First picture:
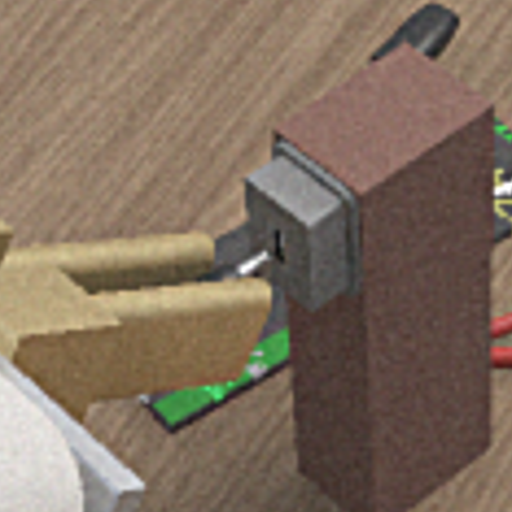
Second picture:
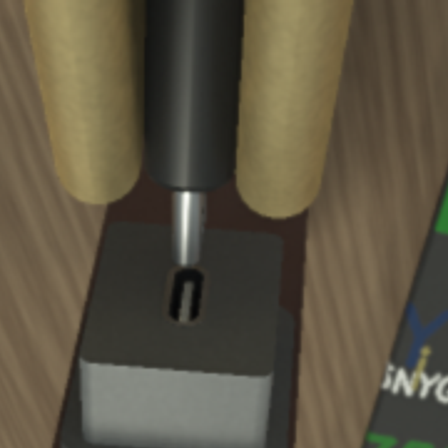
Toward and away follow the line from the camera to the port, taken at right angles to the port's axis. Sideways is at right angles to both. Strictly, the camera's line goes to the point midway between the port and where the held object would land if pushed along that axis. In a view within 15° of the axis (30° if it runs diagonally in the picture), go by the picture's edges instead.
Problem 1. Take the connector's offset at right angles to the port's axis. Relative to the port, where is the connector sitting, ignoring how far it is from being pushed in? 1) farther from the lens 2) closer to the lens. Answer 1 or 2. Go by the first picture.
1

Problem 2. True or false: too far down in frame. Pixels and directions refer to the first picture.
True
